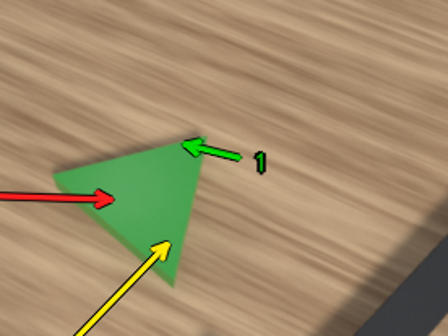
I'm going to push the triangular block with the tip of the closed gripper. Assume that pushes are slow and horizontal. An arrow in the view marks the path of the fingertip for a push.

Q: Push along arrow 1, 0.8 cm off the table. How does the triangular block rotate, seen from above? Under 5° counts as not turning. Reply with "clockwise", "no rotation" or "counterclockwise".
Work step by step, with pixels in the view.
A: The push goes from [238, 157] to [185, 144].
In the view, it goes mostly left.
The center of mass is at [144, 200].
The push's line passes above the center of mass.
Pushing left, above the center of mass, turns it counterclockwise.
Answer: counterclockwise
